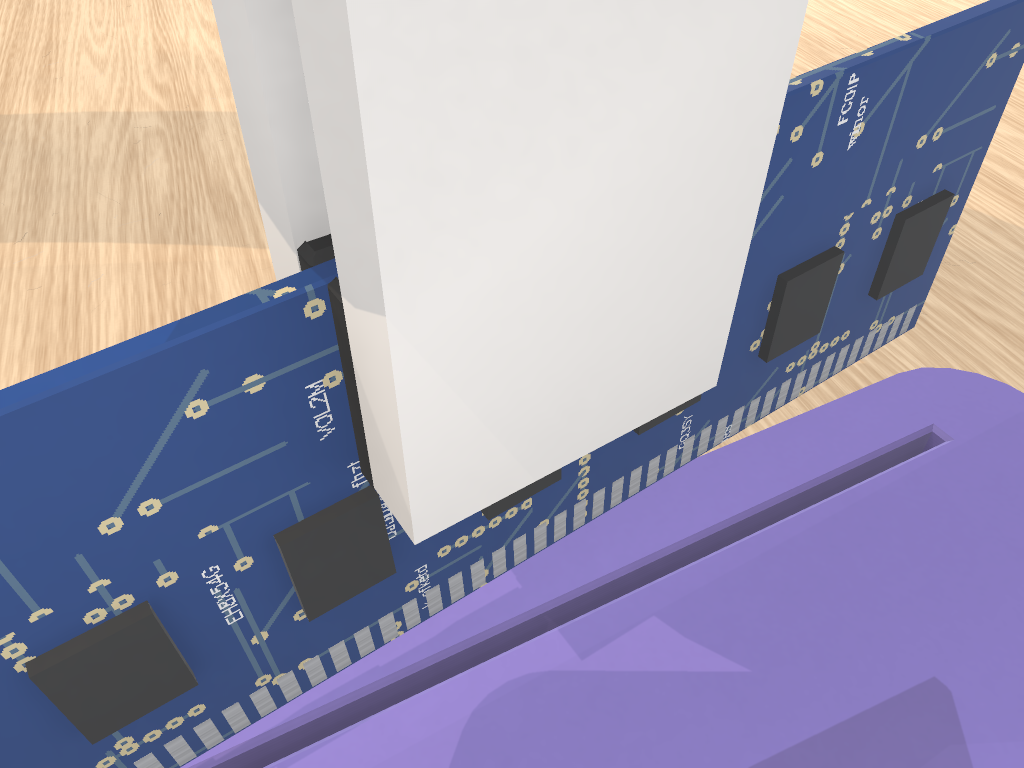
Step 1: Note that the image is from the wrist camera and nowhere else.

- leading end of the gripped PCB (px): [515, 558]
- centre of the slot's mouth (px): [576, 604]
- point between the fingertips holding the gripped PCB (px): [508, 393]
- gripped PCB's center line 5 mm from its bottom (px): [513, 522]
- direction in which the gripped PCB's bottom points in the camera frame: [0.02, 0.70, 0.71]
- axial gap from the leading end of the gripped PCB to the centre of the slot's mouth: 11 mm
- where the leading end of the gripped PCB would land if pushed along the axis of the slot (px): [511, 629]
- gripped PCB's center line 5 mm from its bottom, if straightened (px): [517, 518]

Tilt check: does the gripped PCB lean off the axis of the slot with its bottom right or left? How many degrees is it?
3° right

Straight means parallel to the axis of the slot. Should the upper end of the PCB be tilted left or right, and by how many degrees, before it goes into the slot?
Right, 3 degrees

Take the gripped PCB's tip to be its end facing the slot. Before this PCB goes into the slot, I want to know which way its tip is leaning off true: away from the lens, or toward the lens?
Away from the lens

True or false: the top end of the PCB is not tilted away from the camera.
True

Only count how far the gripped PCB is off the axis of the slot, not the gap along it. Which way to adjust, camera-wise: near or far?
Far.

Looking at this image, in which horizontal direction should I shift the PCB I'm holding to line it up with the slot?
To the right.

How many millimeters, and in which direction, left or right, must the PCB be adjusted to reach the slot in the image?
6 mm, right

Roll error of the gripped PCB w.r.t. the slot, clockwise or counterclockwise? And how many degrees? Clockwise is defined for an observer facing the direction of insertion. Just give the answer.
5° counterclockwise

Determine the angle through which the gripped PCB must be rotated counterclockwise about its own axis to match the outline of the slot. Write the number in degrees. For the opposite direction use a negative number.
-5
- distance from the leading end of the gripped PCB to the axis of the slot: 7 mm
